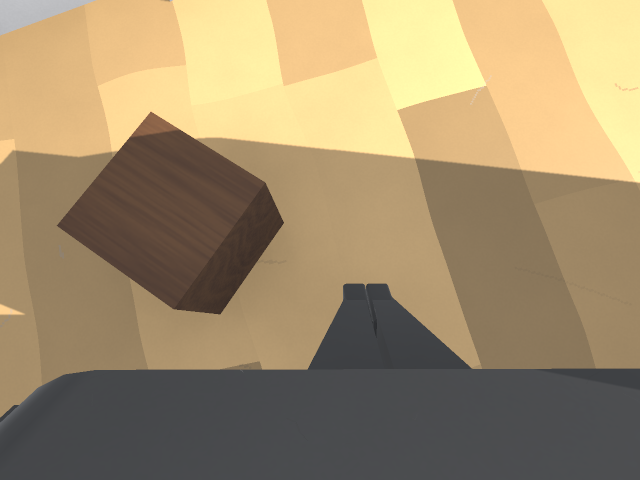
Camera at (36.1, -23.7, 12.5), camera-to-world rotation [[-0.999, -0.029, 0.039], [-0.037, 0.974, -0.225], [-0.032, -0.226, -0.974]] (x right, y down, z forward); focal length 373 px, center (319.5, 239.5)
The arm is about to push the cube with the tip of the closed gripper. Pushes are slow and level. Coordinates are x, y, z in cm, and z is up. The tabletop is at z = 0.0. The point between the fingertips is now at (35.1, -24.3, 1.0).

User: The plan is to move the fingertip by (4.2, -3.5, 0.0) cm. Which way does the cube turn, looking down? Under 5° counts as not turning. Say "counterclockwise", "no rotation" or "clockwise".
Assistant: counterclockwise

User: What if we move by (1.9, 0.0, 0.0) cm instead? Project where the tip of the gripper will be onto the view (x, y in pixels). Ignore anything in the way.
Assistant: (301, 306)
